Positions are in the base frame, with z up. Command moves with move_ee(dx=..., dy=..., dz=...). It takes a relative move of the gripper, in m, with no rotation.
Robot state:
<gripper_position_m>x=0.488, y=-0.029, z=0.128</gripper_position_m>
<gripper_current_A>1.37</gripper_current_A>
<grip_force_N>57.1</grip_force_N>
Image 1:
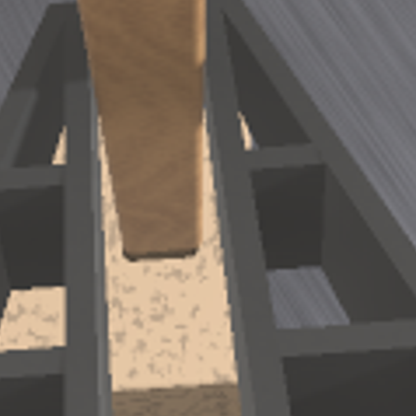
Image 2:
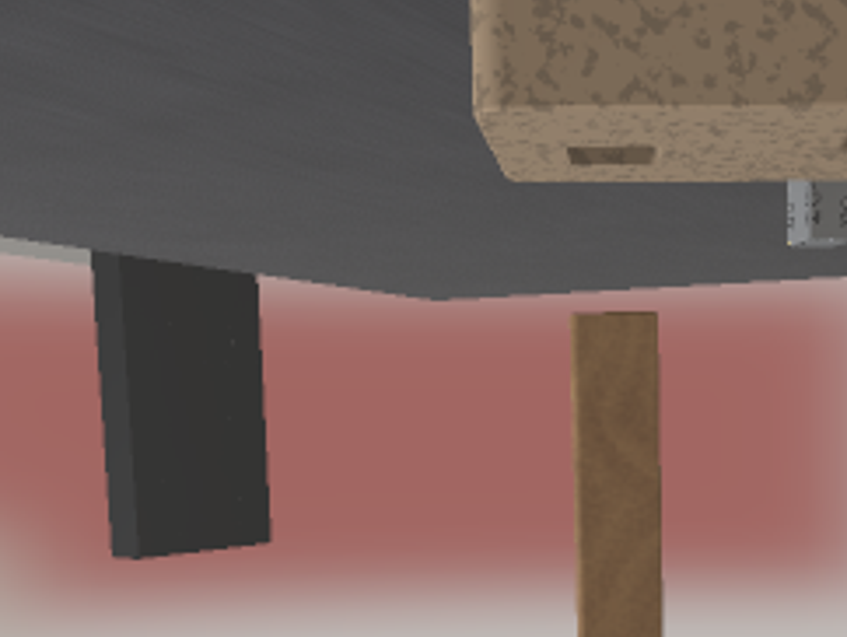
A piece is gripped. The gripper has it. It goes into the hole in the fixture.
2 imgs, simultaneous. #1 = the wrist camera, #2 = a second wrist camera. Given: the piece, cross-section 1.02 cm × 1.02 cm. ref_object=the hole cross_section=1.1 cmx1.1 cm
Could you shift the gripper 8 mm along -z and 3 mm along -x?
move_ee(dx=-0.003, dy=0.000, dz=-0.008)
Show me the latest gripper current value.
1.37 A
